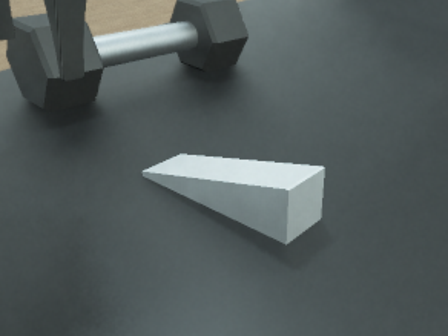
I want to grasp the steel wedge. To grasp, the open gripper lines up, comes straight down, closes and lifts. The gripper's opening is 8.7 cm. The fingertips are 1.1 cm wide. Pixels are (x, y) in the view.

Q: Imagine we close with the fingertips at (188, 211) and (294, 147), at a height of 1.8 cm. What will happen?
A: It's held firmly, and lifts cleanly.
